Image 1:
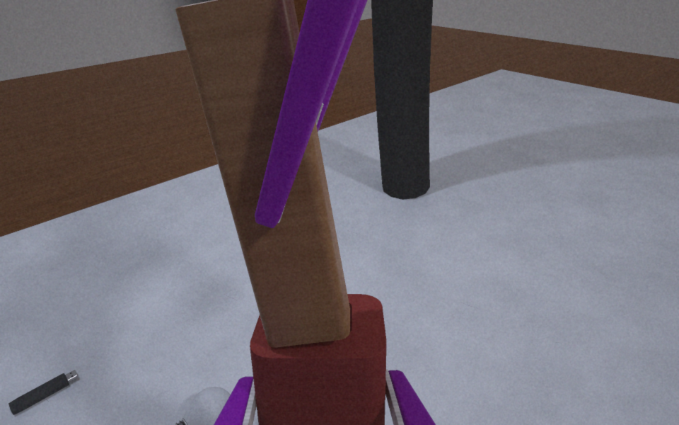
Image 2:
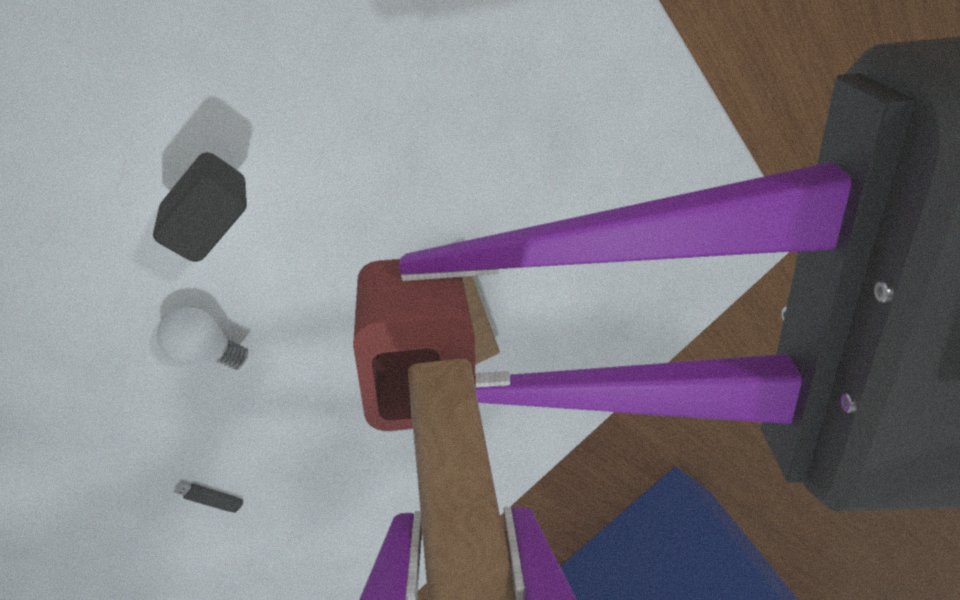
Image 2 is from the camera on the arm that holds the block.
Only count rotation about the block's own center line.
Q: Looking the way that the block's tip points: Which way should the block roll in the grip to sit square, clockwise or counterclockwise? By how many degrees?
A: Counterclockwise, 0.3°
